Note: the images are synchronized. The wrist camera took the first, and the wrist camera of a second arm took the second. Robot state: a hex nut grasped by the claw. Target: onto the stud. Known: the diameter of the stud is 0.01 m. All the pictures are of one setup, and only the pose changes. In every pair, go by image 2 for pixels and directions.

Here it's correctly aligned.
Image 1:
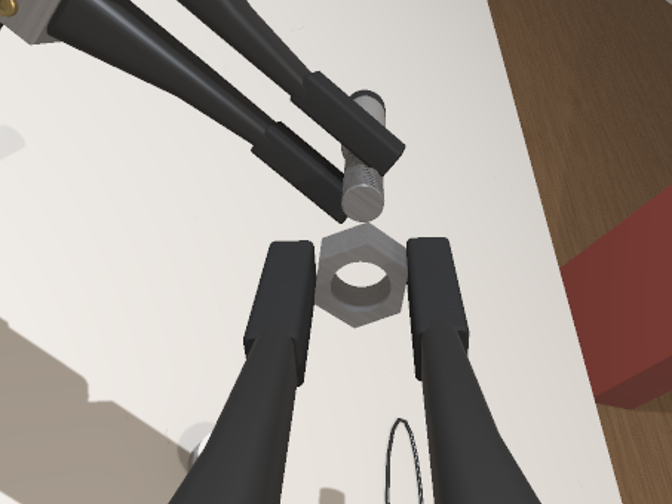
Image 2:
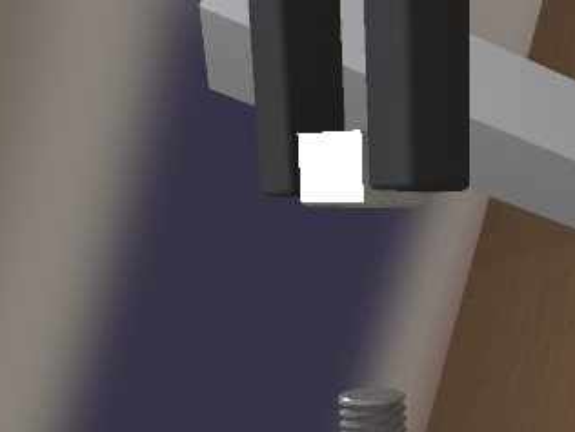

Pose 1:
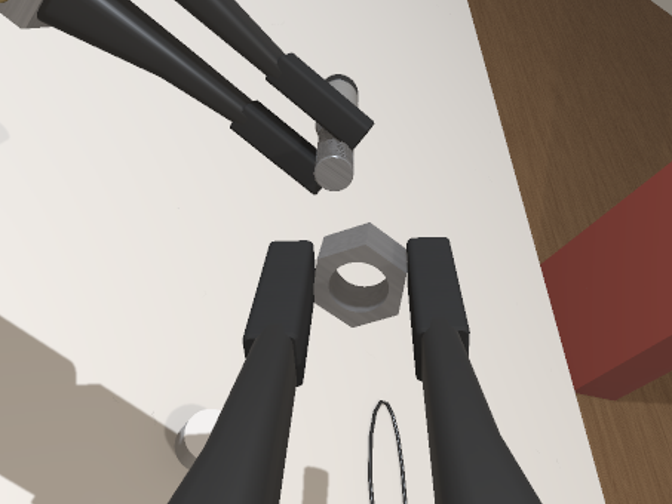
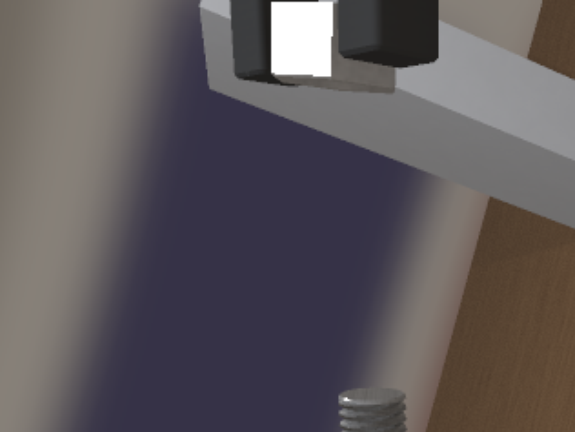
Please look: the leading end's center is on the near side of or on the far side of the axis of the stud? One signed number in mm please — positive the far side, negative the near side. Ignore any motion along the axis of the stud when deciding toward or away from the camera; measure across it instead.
5.7
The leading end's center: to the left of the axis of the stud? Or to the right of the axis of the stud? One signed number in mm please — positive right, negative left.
-3.4
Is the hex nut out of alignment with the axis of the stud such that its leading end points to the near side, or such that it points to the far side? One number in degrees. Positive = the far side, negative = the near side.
5
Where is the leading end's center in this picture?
(335, 85)
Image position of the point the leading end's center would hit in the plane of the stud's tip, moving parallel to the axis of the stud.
(348, 386)

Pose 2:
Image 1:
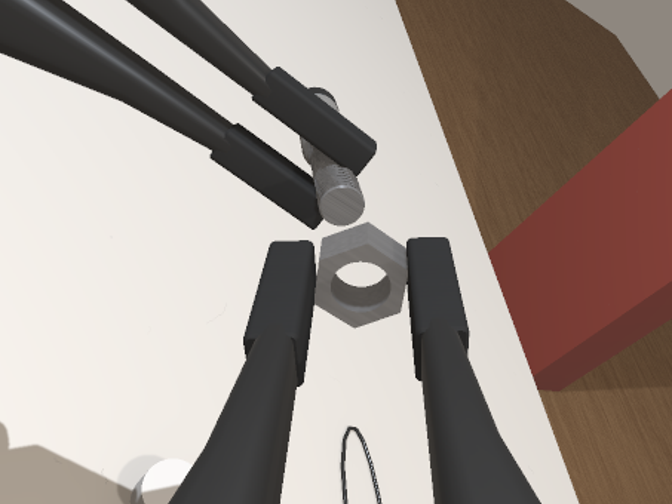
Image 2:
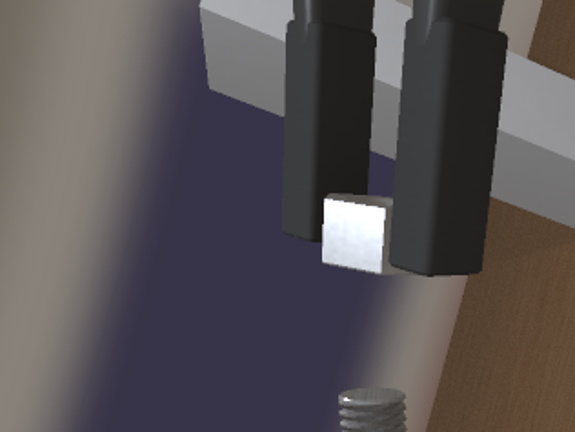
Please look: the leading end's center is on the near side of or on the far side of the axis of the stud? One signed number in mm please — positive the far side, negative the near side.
3.2
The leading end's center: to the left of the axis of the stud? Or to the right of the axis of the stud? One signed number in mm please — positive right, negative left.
2.0
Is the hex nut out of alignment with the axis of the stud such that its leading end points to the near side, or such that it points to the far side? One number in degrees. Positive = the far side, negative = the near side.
7
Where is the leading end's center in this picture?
(381, 264)
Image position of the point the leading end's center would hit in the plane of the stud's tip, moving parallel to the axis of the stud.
(385, 389)

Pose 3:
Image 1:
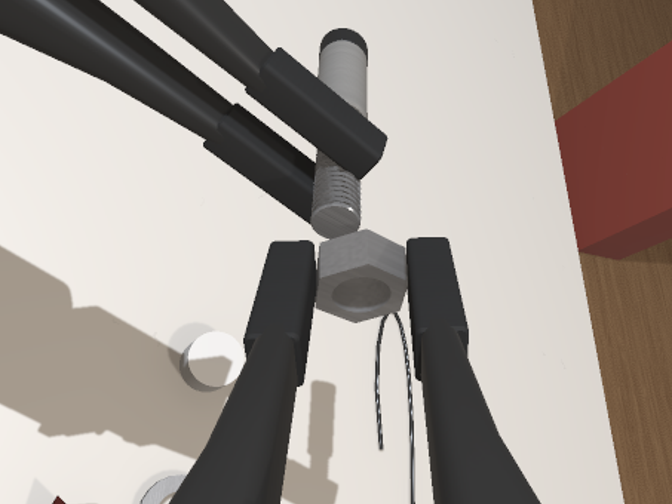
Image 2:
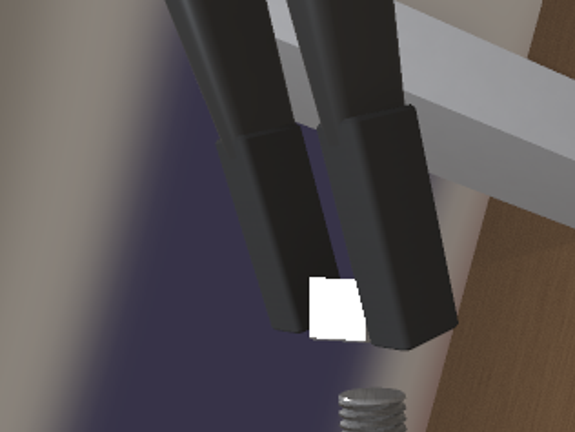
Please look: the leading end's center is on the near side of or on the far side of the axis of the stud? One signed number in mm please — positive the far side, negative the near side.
5.5
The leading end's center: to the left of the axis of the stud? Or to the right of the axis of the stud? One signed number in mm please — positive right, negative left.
-0.4
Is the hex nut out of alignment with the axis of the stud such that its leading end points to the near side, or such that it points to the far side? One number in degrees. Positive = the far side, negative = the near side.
-5
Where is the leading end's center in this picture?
(367, 339)
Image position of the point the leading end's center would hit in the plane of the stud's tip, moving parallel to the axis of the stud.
(369, 386)
